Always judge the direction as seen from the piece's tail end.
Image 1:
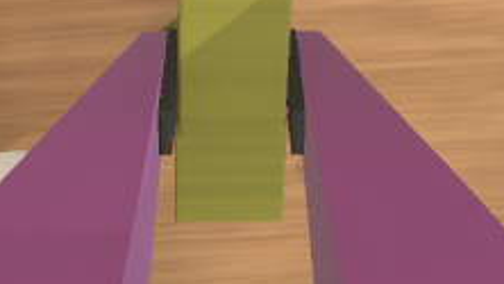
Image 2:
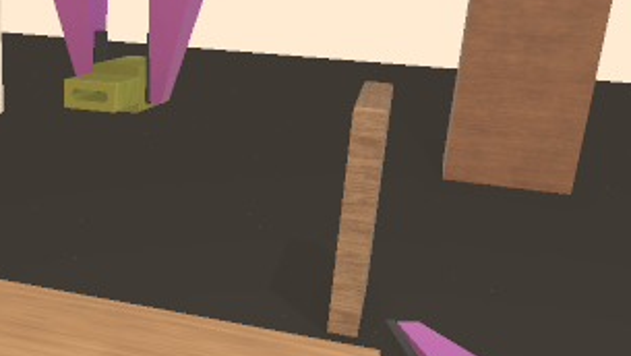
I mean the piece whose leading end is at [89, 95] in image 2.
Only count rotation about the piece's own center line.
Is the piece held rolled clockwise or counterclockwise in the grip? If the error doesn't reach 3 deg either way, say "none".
none
